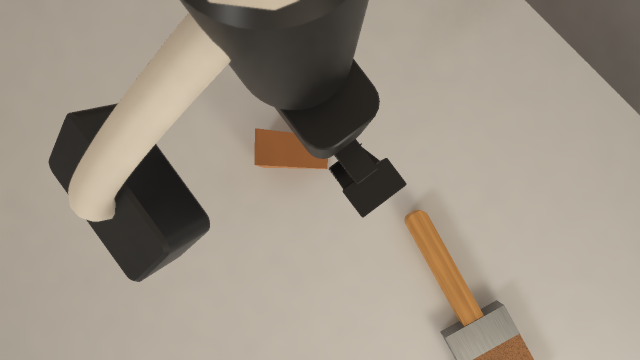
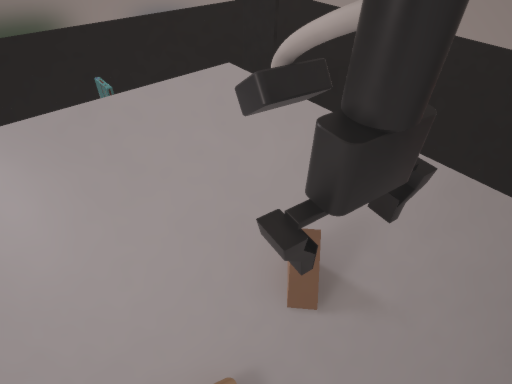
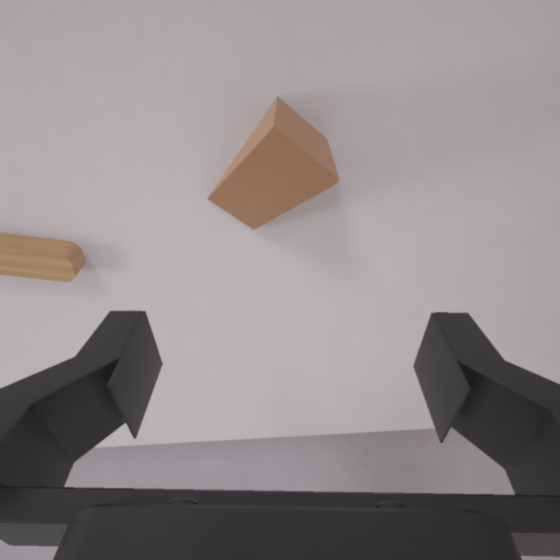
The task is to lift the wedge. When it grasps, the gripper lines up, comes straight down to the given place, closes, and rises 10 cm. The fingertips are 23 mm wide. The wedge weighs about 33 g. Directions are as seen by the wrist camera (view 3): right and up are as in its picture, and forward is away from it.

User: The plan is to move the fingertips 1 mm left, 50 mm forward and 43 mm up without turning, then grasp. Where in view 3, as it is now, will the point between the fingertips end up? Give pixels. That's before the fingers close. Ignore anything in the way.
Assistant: (283, 221)

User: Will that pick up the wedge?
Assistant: No.

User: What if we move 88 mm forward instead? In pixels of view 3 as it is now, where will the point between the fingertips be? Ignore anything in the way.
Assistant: (283, 312)

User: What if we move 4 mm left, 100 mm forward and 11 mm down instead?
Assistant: (276, 328)

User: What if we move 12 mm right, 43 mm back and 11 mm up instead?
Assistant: (358, 318)

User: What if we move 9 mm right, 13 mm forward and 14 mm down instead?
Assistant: (313, 374)
